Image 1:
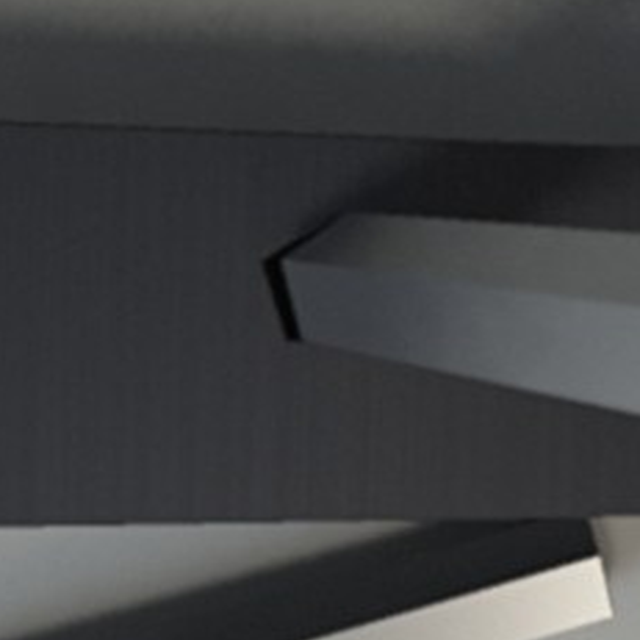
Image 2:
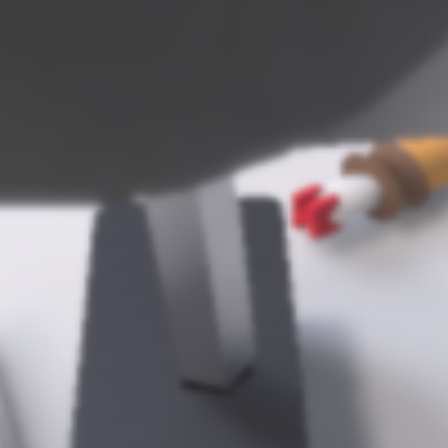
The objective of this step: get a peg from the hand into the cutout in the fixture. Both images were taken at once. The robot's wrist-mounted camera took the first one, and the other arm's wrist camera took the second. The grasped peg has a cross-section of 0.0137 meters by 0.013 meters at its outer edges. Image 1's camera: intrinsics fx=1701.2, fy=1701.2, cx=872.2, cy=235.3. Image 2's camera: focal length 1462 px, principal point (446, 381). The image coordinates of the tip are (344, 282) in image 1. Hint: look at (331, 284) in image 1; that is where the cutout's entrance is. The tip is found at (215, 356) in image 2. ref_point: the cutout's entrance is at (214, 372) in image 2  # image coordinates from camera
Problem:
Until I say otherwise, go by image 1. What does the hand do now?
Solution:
Swing the peg's rear end 26° left, pivoting on its tip. Move the peg 1.5 mm left. Then push it straight in.
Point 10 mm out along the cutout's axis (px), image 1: (326, 289)
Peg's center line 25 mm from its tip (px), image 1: (461, 300)
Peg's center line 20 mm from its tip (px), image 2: (205, 300)
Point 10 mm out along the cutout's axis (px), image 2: (210, 327)
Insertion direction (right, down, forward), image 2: [-0.02, 0.80, 0.60]
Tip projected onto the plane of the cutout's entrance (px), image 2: (217, 377)
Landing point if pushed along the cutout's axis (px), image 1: (346, 280)
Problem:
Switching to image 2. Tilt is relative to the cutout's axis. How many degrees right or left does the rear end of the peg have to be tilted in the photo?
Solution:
2° right.
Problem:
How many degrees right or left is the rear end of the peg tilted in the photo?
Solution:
2° left.
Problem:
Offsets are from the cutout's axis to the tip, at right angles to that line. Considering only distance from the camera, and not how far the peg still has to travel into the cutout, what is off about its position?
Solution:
It is too close to the camera
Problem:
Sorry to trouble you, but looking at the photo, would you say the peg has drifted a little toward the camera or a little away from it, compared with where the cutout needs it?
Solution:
toward
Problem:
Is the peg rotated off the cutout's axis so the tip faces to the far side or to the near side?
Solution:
Far side
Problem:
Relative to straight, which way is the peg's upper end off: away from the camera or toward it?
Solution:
Its upper end is off toward the camera.
